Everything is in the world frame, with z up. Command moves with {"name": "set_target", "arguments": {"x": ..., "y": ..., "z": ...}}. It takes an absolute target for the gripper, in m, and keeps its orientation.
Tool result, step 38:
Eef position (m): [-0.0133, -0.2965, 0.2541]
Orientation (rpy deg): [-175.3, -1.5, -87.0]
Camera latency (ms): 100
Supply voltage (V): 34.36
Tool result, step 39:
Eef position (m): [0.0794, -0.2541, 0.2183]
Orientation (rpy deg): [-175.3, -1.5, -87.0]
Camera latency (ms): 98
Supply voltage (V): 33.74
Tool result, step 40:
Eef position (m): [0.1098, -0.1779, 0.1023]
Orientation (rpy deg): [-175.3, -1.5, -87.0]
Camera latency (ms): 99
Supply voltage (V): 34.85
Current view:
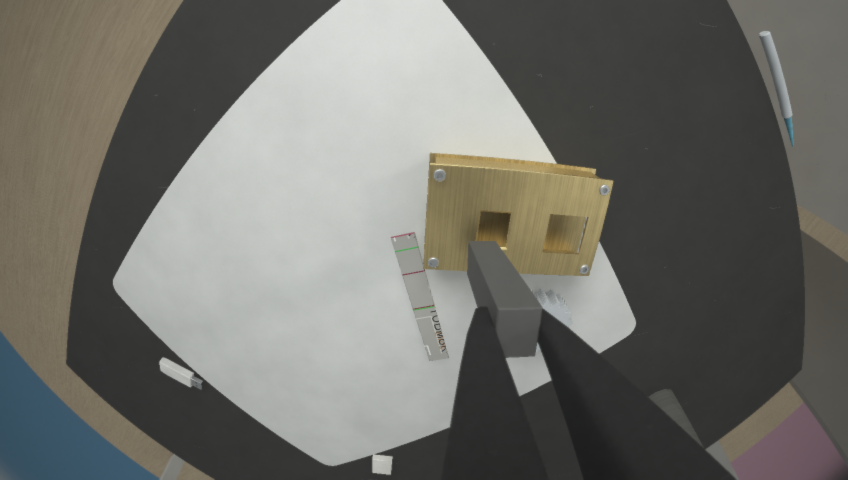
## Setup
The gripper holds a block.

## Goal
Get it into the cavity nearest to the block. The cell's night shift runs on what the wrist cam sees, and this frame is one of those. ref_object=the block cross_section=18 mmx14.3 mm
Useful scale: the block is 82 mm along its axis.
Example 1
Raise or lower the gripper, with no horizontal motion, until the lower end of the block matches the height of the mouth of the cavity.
{"name": "set_target", "arguments": {"x": 0.1098, "y": -0.1779, "z": 0.0904}}
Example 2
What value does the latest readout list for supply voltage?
34.85 V
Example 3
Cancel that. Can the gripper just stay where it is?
{"name": "set_target", "arguments": {"x": 0.1098, "y": -0.1779, "z": 0.1023}}
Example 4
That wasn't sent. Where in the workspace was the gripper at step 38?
[-0.0133, -0.2965, 0.2541]
